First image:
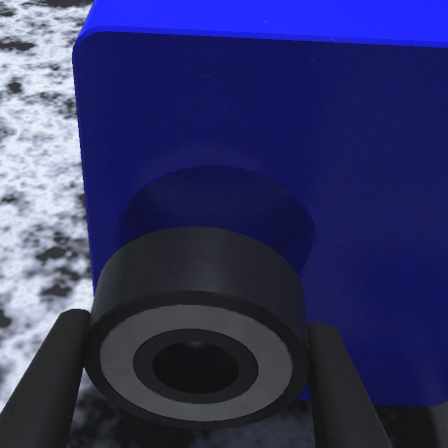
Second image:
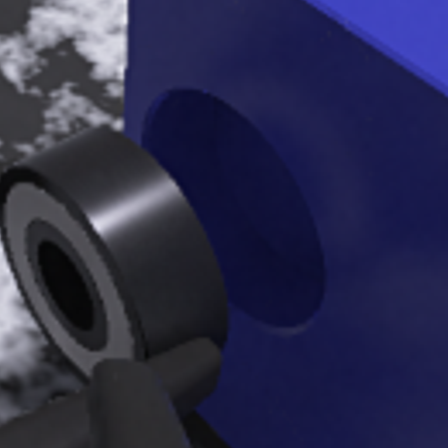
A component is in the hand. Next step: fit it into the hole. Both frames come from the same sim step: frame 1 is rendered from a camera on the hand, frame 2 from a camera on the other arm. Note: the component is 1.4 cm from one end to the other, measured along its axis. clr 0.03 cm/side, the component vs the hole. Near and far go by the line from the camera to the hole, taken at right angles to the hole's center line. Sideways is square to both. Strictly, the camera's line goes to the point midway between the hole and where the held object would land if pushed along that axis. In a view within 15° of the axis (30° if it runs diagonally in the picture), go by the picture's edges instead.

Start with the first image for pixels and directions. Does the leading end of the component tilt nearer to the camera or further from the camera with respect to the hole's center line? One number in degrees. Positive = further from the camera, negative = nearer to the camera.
-1

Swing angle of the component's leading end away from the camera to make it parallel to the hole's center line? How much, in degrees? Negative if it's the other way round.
1

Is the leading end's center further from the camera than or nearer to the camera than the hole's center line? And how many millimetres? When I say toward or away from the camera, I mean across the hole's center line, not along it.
1.1 mm further

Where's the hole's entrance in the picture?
(215, 245)

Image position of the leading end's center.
(200, 302)

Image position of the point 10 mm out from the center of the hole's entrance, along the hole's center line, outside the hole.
(214, 283)

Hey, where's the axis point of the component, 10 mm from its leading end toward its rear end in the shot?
(196, 348)

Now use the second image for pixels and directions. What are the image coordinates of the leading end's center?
(143, 244)

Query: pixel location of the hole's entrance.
(226, 211)

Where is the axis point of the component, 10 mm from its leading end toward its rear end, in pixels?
(87, 273)

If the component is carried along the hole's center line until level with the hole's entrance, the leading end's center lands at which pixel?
(215, 207)

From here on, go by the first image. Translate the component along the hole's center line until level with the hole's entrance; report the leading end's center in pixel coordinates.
(202, 249)

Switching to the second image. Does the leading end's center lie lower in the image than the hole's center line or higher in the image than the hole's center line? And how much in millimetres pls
1.3 mm higher

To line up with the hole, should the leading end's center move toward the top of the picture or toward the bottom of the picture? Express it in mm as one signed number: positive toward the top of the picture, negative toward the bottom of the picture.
-1.3
